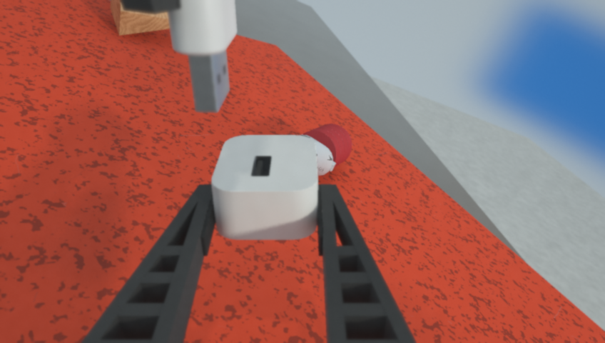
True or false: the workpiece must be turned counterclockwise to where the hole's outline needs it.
True

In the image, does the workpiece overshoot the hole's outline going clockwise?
Yes.

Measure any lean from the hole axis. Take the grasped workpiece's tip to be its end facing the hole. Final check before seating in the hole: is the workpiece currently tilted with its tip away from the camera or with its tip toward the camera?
It is tilted with its tip 2.5° away from the camera.

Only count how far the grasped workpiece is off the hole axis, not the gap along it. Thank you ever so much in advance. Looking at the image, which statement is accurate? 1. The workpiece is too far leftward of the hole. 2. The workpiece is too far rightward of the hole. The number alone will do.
1

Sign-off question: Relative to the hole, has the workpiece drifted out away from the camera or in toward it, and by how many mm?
In toward the camera, 27.9 mm

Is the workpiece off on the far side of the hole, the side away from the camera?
No

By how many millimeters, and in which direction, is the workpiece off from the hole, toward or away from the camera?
27.9 mm toward the camera
